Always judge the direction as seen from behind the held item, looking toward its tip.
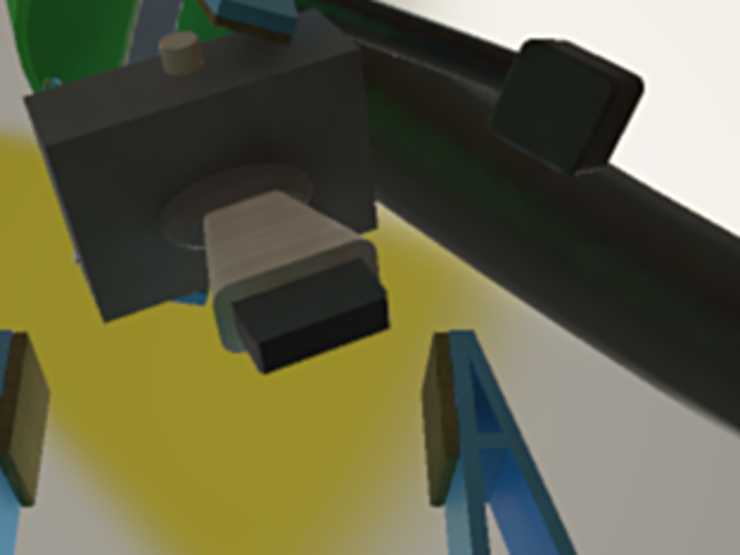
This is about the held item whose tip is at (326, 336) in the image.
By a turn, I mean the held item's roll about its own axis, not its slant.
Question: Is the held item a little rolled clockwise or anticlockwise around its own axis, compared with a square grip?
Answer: clockwise

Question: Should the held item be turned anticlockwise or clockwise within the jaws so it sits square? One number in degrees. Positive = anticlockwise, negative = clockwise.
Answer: 28
